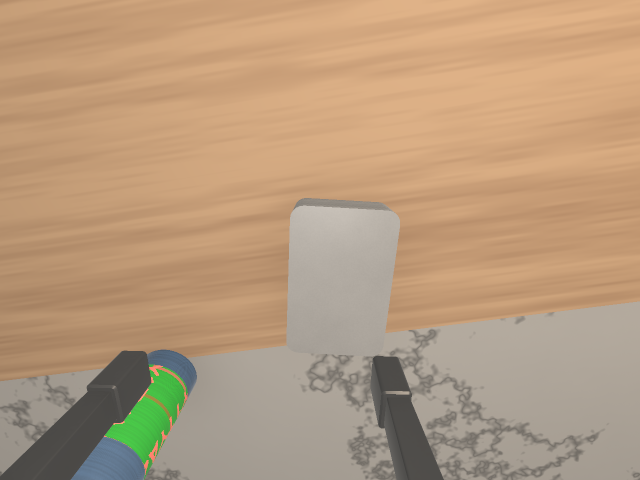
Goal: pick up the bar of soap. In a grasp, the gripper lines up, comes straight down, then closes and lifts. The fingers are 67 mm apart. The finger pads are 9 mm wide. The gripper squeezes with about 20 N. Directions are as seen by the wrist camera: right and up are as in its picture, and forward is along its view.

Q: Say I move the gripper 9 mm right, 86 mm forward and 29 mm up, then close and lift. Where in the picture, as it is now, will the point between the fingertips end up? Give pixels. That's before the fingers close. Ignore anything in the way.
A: [304, 257]

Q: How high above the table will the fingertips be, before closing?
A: 6 mm

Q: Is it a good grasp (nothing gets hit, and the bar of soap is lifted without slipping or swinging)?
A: No.
